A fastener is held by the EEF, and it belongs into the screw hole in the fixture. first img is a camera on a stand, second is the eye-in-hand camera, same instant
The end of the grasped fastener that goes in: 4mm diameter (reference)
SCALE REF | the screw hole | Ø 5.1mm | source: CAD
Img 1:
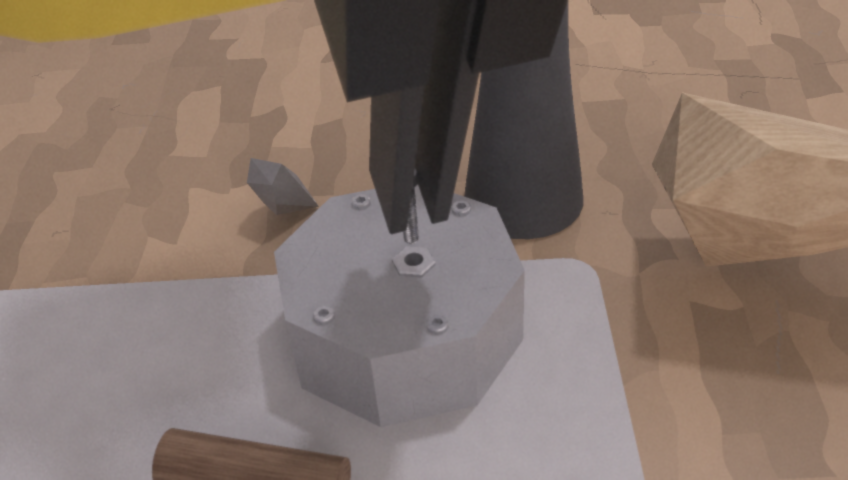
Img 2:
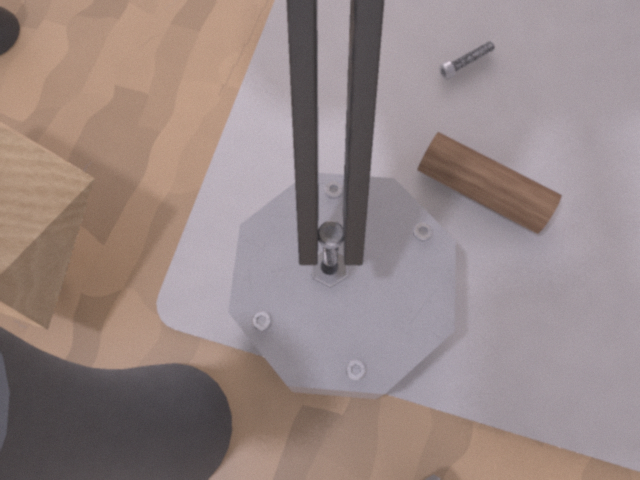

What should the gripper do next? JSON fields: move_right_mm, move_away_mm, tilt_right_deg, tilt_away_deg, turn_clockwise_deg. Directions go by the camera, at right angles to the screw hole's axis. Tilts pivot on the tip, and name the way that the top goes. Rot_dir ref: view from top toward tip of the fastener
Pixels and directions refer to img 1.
{"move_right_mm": 0.1, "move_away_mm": 0.0, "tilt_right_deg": 0, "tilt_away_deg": 0, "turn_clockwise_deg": 0}
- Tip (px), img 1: [411, 239]
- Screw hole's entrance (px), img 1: [413, 259]
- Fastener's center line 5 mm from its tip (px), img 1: [410, 225]
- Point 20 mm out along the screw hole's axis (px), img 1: [408, 201]
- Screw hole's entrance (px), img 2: [329, 266]
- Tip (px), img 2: [330, 259]
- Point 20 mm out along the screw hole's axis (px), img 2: [330, 244]
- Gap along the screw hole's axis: 7 mm
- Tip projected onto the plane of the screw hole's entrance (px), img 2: [330, 266]
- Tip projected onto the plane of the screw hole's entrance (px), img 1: [413, 259]
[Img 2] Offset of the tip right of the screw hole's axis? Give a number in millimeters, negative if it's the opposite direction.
0
